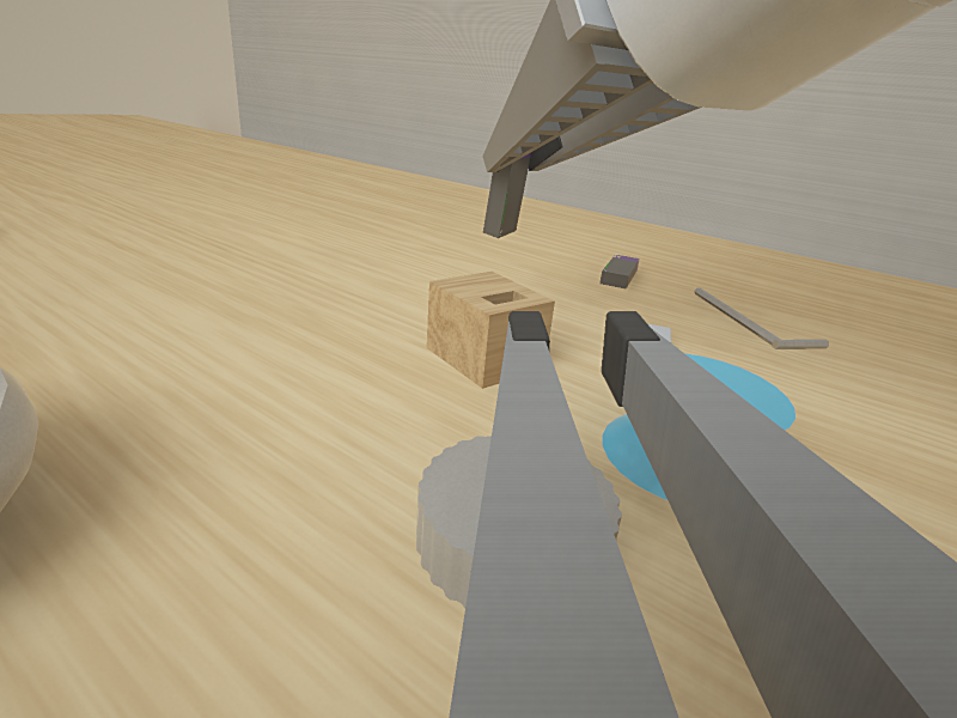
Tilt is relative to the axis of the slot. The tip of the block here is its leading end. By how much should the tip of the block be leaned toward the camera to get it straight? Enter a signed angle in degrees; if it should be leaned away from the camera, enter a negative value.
5°
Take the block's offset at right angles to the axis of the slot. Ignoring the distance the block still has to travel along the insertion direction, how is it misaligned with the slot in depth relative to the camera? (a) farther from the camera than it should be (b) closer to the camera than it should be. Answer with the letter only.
a
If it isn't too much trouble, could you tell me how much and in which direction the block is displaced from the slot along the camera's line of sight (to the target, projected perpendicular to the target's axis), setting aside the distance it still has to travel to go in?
47.0 mm away from the camera
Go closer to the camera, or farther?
Closer.
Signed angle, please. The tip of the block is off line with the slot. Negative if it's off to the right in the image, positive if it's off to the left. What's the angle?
5°
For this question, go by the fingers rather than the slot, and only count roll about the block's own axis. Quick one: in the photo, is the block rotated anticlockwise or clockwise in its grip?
It's rotated anticlockwise in its grip.
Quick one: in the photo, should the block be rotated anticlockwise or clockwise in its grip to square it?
It should be rotated clockwise in its grip.
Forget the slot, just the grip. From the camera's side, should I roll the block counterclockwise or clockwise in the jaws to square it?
clockwise
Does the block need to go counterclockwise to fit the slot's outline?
No
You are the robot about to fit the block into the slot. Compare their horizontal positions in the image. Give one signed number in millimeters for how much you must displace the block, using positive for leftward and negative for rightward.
-4.7 mm
